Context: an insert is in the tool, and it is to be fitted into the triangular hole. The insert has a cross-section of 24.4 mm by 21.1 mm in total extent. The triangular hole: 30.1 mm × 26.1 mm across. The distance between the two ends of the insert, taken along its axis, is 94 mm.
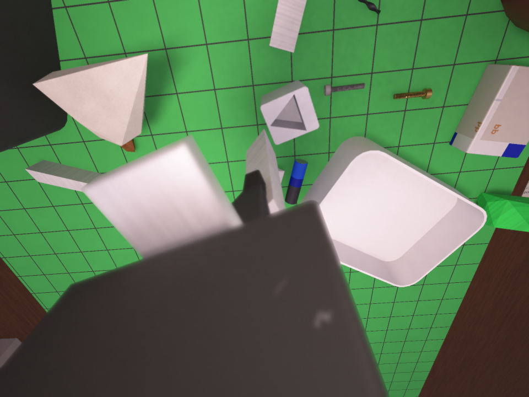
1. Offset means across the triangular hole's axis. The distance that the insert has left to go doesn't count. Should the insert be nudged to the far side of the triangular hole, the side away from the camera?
No
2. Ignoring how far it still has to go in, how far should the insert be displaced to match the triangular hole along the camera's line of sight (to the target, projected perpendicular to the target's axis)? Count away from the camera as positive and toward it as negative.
-16.6 mm
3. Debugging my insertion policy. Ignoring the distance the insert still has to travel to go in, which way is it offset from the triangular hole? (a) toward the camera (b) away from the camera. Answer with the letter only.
b
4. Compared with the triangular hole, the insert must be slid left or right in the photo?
Right
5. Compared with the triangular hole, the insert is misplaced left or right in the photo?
Left
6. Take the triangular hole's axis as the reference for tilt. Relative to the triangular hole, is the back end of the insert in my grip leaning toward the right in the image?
Yes
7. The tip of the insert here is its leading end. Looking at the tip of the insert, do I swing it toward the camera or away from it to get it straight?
Away
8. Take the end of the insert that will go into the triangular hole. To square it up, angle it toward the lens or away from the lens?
Away from the lens
